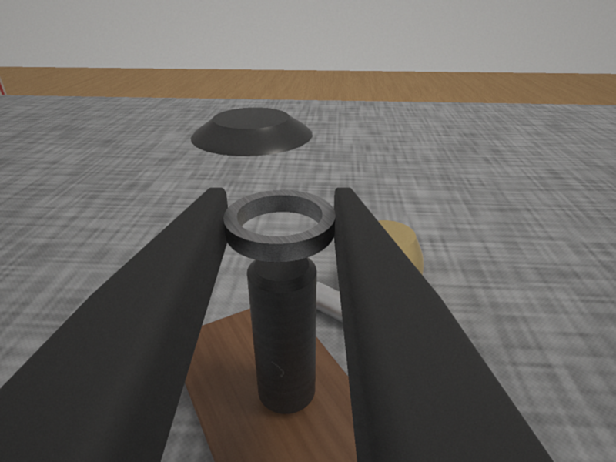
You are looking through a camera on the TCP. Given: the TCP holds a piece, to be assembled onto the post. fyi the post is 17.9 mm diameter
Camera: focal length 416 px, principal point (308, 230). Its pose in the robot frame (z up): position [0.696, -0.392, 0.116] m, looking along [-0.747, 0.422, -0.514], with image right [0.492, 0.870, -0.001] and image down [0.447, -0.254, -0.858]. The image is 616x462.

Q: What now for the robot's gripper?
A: It's lined up and straight, so slide it straight on.
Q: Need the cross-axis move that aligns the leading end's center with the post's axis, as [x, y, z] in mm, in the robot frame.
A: [-0.2, 0.0, 0.0]
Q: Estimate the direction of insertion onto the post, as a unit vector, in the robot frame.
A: [0.00, 0.00, -1.00]
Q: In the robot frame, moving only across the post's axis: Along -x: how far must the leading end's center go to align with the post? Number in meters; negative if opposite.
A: 0.000
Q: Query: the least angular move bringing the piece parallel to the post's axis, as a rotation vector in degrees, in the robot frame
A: [0, 0, 0]
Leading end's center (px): (280, 231)
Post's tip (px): (281, 264)
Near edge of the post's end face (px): (282, 281)
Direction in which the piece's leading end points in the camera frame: [0.00, 0.86, 0.51]
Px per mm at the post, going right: 3.9
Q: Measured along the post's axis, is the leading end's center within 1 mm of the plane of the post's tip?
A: No
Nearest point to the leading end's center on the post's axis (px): (280, 231)
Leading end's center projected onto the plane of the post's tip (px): (281, 264)
